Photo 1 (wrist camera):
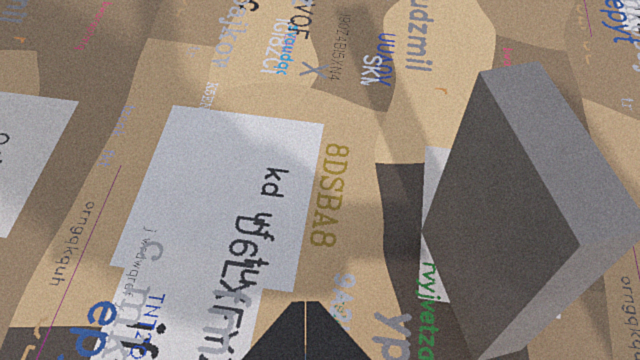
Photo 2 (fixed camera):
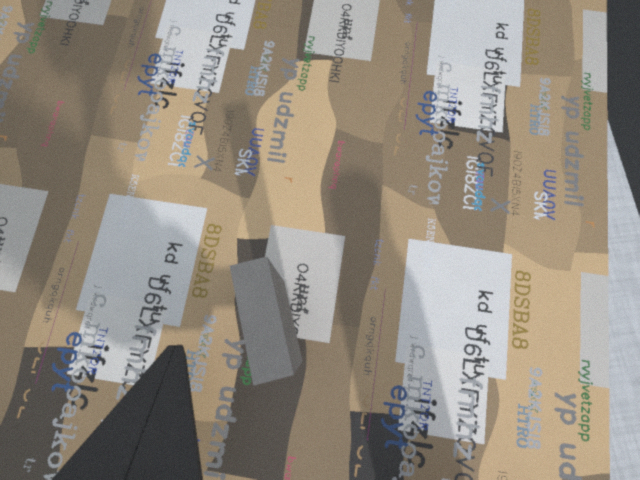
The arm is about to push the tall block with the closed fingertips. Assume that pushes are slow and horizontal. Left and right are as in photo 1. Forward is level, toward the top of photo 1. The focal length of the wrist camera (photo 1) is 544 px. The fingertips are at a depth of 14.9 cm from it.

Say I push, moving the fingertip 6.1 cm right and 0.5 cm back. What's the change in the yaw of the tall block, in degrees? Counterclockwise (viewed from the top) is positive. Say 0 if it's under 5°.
33

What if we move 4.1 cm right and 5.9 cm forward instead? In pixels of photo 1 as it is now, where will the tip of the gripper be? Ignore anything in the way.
(428, 144)
